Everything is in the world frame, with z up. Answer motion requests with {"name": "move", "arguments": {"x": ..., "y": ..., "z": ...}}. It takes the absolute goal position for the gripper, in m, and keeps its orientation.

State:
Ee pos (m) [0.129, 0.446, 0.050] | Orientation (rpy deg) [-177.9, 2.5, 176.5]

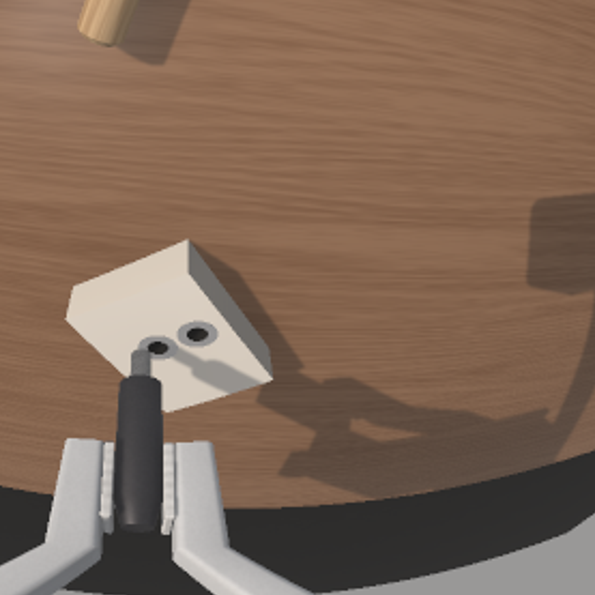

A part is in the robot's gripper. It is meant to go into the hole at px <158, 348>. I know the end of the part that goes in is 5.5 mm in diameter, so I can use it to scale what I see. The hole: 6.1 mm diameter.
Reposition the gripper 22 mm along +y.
{"name": "move", "arguments": {"x": 0.129, "y": 0.468, "z": 0.050}}
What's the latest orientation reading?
[-177.9, 2.5, 176.5]
